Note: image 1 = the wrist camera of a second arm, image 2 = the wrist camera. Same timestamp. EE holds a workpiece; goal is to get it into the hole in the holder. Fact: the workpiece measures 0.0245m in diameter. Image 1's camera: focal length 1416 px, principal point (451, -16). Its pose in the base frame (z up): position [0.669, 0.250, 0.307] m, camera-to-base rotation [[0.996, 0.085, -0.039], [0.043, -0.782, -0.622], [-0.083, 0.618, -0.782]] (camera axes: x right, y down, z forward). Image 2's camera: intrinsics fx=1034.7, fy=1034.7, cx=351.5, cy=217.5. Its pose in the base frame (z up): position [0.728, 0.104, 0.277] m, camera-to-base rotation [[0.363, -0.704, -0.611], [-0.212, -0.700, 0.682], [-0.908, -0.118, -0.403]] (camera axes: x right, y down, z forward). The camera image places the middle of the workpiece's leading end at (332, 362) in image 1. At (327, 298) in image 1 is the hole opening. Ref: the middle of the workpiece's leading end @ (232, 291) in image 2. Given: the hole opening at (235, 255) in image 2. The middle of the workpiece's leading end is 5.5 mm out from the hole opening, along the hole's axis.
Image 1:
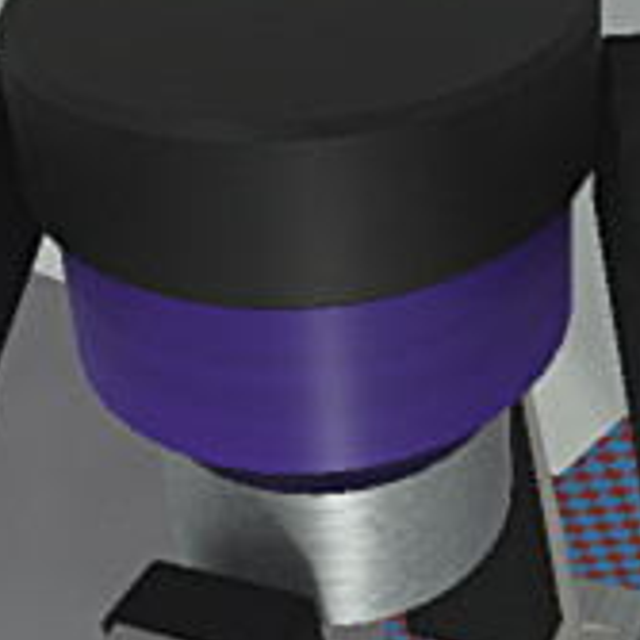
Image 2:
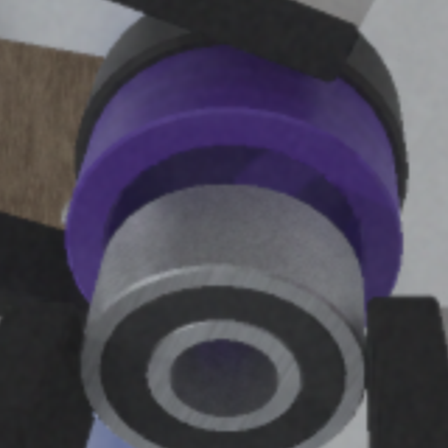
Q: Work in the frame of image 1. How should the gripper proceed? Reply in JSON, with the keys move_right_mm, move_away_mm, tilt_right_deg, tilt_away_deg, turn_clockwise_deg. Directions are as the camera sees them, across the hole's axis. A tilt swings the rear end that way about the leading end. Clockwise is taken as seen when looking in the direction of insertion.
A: {"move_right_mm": 0.0, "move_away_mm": 0.0, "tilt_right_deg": 0, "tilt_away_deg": 0, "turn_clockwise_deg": 0}
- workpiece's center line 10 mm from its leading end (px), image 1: (340, 472)
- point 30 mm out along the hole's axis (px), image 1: (351, 616)
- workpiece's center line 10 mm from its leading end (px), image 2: (225, 367)
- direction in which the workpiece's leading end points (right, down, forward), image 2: [-0.03, -0.59, 0.81]
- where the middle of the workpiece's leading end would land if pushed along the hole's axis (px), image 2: (235, 255)
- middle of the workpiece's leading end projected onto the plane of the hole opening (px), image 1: (327, 298)
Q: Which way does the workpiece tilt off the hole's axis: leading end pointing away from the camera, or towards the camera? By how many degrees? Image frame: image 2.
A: 0 deg
